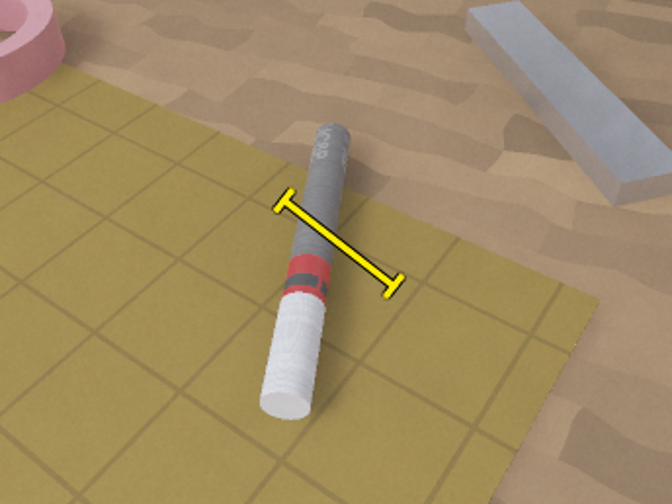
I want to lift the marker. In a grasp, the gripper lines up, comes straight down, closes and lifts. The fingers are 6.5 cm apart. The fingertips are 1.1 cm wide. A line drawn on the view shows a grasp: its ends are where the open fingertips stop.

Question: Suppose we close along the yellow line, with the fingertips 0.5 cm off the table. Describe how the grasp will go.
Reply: It's held firmly, and lifts cleanly.
